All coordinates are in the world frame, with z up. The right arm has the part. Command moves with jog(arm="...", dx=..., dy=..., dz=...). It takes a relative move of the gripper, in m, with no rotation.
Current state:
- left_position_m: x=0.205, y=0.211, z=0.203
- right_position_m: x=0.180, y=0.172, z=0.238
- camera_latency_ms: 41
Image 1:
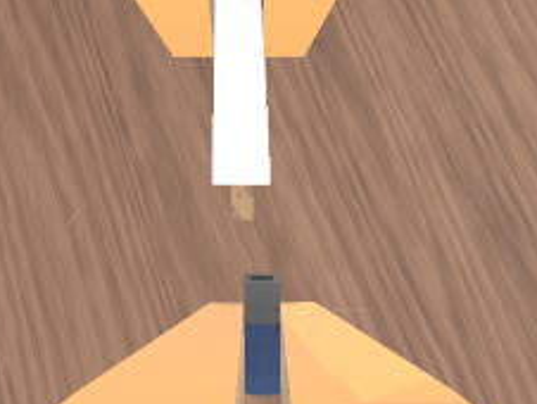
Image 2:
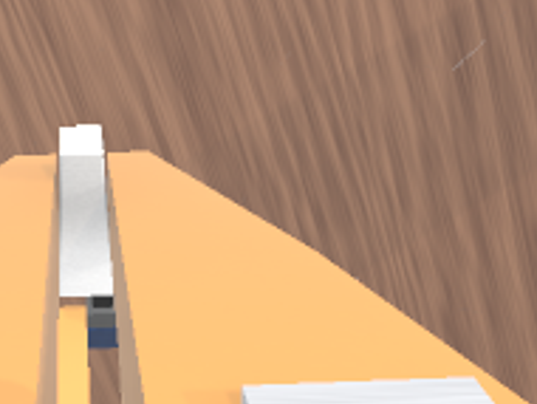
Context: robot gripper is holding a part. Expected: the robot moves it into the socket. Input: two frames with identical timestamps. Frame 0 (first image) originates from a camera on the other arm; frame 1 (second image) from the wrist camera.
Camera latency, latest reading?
41 ms
